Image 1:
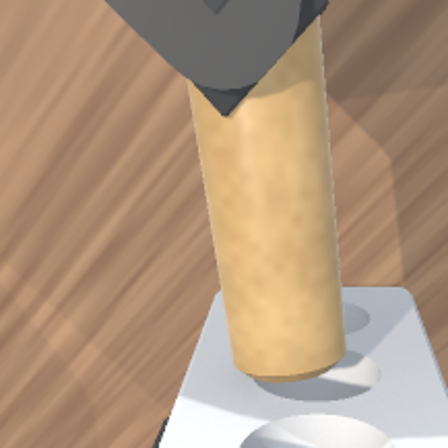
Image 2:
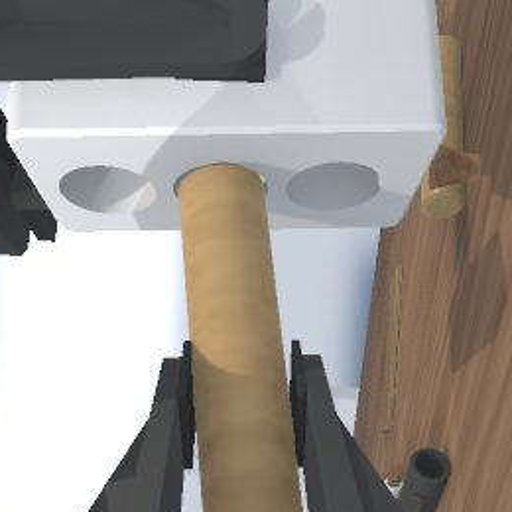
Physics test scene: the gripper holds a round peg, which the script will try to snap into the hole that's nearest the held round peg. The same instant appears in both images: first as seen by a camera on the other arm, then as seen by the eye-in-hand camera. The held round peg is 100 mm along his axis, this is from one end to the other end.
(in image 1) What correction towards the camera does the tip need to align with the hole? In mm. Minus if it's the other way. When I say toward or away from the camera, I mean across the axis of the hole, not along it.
0
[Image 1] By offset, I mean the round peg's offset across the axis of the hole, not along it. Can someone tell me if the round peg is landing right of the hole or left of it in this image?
It's landing left of it.
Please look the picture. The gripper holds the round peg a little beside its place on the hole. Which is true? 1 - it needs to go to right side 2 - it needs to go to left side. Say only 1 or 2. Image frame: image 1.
1
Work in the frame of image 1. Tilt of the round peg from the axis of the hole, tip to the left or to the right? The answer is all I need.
right
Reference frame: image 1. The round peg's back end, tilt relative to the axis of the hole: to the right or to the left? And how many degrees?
6 degrees left
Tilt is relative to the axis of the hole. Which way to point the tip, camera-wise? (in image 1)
Away from the camera.
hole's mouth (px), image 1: (316,371)
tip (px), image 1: (291,365)
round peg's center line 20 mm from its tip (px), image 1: (275,239)
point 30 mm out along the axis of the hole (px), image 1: (317,177)
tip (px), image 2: (220,184)
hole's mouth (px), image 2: (220,189)
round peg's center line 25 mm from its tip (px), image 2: (230,288)
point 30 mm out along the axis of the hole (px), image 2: (222,318)
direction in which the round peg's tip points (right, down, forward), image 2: [-0.10, -0.95, 0.29]
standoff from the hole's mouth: 1 mm
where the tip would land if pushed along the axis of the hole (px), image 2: (220,179)
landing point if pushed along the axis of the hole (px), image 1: (291,371)
